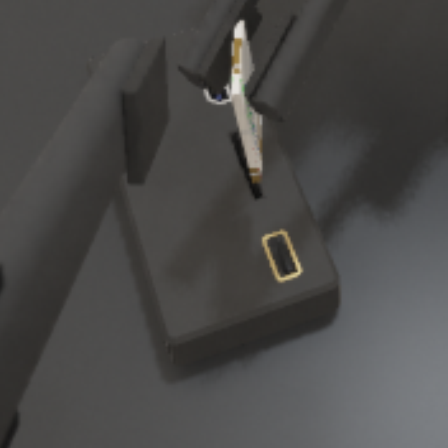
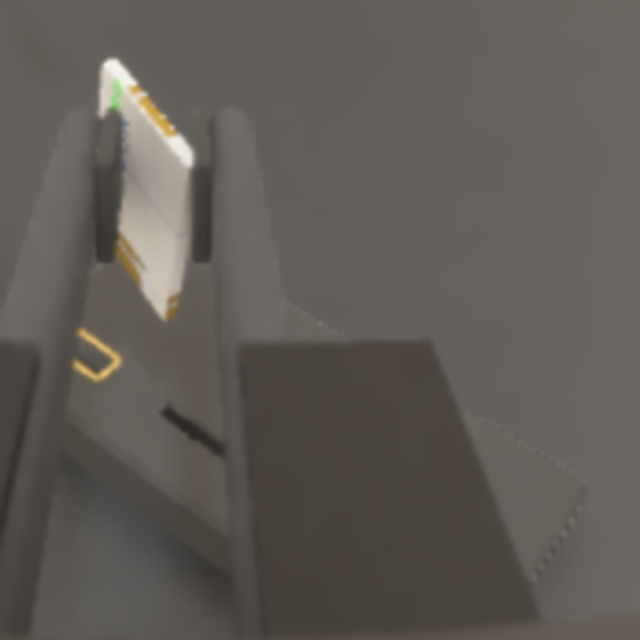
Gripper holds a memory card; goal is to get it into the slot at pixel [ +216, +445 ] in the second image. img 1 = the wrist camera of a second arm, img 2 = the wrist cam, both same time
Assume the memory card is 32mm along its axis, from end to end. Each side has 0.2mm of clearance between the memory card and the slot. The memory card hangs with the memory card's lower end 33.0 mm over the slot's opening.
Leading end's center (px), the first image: (257, 145)
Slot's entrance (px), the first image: (245, 163)
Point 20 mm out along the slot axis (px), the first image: (239, 121)
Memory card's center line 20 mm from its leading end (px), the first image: (245, 91)
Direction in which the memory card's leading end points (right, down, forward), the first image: [0.10, 0.71, 0.69]
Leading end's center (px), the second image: (130, 265)
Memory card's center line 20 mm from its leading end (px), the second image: (142, 173)
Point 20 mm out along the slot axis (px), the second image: (220, 375)
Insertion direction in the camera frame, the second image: [-0.01, 0.78, 0.63]
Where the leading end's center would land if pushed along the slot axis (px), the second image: (134, 390)
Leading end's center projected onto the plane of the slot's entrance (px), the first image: (267, 215)

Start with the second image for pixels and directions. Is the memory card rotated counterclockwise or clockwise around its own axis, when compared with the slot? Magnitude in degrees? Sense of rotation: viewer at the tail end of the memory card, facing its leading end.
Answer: Clockwise, 18.4 deg

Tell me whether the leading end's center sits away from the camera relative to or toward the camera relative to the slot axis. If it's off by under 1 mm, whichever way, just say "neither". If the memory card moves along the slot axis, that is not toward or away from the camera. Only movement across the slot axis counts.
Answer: Away

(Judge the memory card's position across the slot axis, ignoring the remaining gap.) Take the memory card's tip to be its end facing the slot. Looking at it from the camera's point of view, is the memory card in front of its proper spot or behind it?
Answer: behind

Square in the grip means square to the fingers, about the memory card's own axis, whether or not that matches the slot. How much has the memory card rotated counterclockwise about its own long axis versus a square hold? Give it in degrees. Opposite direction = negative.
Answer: 31.0

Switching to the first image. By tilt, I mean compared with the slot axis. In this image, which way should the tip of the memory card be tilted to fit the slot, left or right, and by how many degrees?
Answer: Left, 3.7 degrees
